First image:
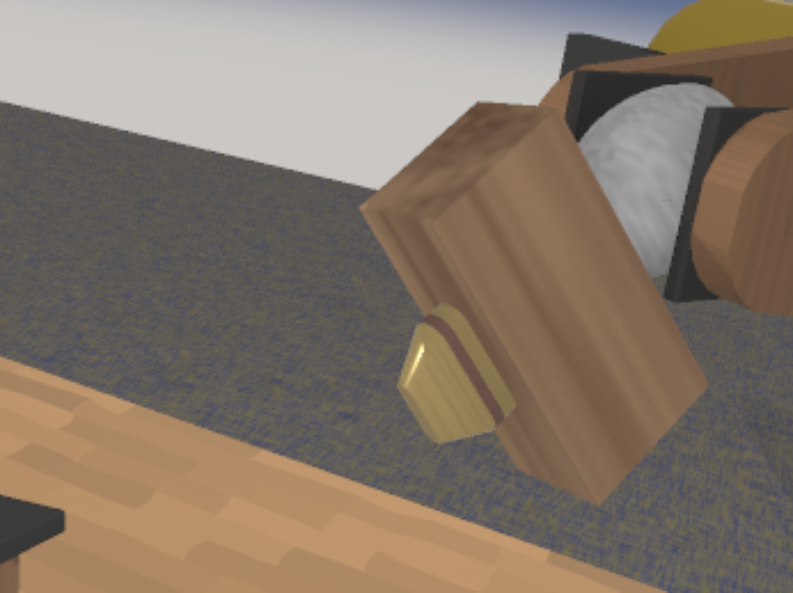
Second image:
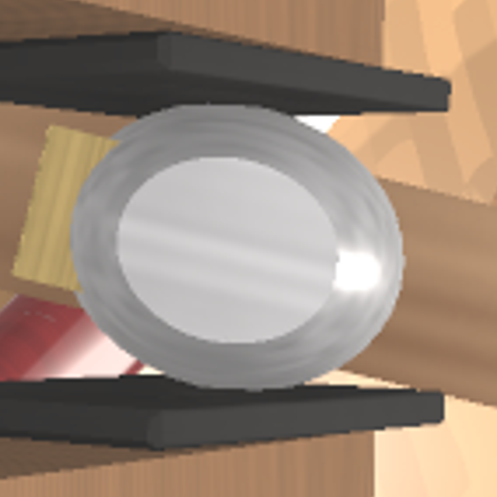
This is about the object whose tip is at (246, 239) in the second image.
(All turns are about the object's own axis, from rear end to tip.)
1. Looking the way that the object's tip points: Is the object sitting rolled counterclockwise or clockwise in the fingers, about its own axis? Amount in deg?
clockwise, 13°
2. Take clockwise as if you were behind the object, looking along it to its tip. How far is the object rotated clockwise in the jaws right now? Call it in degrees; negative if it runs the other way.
13
